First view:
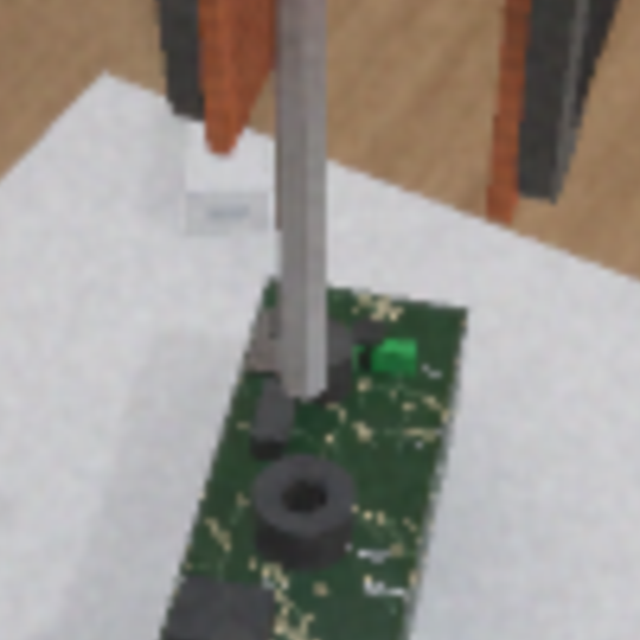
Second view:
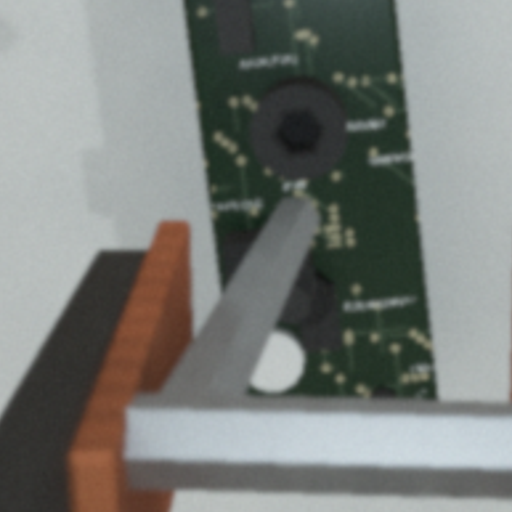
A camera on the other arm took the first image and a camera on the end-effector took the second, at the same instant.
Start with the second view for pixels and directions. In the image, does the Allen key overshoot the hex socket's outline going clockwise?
Yes.
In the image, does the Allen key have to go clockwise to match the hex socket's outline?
No.
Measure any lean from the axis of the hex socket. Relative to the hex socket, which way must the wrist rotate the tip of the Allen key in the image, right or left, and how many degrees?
Left, 4 degrees
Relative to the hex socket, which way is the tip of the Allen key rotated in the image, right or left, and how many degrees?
Right, 4 degrees
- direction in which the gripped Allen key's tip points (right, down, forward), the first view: [0.01, 0.74, 0.67]
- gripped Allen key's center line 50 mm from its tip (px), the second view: (215, 370)
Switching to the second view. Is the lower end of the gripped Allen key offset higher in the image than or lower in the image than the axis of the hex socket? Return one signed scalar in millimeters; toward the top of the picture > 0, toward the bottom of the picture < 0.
-4.3
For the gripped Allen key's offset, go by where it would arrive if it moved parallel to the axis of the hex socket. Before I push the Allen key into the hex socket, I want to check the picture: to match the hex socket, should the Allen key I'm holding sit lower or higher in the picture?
higher
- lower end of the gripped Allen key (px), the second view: (296, 218)
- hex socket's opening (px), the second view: (298, 133)
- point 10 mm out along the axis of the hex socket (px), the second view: (295, 151)
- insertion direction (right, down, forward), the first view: [-0.04, 0.68, 0.73]
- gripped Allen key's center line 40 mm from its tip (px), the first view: (299, 65)
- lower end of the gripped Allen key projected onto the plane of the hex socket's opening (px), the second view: (303, 168)
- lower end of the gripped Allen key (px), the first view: (303, 385)
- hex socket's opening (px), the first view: (304, 494)
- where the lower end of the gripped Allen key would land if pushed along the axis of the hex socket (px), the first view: (297, 523)
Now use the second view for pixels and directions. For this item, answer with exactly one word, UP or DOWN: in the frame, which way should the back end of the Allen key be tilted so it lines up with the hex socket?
DOWN
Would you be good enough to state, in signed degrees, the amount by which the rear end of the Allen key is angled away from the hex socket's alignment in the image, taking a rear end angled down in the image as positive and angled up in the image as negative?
-4°
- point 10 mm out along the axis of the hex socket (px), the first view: (307, 435)
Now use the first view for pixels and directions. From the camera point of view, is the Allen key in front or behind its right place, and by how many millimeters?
In front, 4.3 mm
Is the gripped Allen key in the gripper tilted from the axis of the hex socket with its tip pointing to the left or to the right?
right
